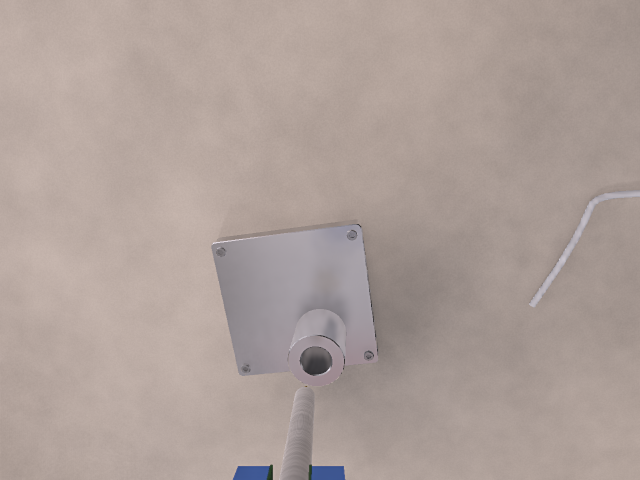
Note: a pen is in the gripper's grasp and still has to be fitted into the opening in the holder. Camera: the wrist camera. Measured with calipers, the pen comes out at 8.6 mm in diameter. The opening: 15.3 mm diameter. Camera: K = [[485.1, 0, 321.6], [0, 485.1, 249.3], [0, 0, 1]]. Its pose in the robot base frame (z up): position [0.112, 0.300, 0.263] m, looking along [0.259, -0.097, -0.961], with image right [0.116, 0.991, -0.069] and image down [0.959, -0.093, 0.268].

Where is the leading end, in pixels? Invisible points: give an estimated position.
(306, 386)
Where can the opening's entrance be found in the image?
(316, 361)
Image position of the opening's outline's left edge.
(301, 358)
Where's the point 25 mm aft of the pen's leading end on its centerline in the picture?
(304, 404)
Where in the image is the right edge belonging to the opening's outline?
(331, 364)
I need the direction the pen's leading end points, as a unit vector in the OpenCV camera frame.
[0.00, 0.00, 1.00]
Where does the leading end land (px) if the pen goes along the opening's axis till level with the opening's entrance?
(310, 361)
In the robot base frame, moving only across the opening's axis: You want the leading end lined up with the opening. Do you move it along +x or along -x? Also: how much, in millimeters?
0 mm
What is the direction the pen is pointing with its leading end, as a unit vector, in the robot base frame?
[0.26, -0.10, -0.96]
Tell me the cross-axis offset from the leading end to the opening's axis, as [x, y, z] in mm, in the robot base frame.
[0.1, 2.7, 0.0]
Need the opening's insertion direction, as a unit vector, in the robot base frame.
[0.00, 0.00, -1.00]
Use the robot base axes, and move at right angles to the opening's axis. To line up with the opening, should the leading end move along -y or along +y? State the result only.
+y
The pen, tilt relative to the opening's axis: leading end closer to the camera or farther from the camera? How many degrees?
16.0° farther
